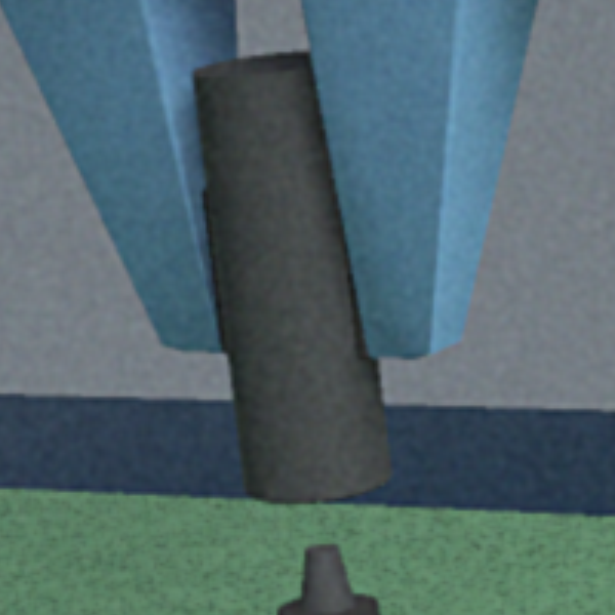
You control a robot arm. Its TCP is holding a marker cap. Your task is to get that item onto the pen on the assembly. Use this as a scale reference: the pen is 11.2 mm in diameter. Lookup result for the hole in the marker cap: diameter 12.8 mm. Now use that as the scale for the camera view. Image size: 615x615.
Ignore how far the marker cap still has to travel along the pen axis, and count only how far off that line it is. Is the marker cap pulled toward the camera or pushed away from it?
pushed
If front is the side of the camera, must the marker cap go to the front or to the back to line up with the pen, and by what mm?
To the front, 6 mm.
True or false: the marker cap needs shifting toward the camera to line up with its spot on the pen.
True
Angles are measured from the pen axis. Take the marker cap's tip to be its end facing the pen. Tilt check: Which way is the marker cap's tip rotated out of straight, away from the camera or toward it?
The tip is rotated 2° away from the camera.
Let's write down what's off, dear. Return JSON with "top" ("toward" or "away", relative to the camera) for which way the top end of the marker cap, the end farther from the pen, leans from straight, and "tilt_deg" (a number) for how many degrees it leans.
{"top": "toward", "tilt_deg": 2}
